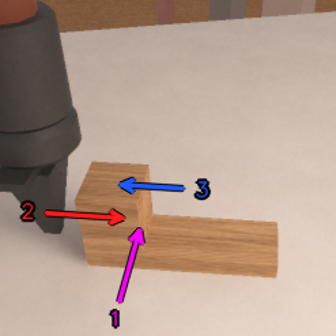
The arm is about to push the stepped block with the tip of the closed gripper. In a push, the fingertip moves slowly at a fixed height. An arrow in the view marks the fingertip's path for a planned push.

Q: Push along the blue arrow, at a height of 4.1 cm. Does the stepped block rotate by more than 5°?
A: Yes.

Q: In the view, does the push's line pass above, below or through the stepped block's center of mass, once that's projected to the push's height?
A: Above it

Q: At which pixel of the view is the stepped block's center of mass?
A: (152, 226)

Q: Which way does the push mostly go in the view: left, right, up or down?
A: left

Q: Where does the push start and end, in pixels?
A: From (182, 188) to (121, 184)
